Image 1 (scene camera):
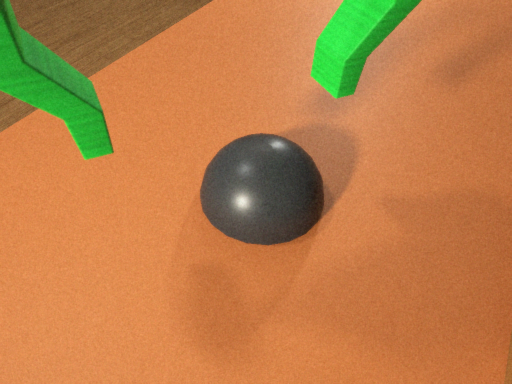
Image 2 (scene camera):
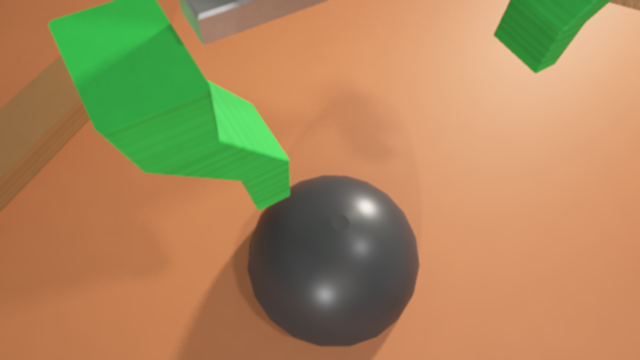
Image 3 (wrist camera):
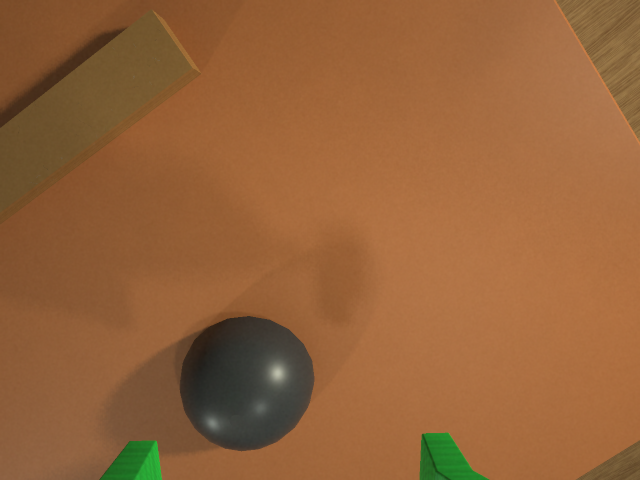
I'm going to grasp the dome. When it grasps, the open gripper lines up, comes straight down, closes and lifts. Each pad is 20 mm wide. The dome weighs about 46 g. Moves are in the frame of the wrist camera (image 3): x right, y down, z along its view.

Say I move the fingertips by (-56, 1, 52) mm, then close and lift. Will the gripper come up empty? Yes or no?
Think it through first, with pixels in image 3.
Open fingertips: (84, 405) and (272, 400)
Their height above the table: 17 mm
Way in: a finger hits the dome at (270, 416).
Answer: Yes

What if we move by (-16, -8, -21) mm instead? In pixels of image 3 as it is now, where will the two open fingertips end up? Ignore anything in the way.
(74, 479) and (382, 471)

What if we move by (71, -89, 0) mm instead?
(370, 201) and (628, 196)

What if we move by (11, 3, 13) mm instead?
(204, 453) and (441, 447)
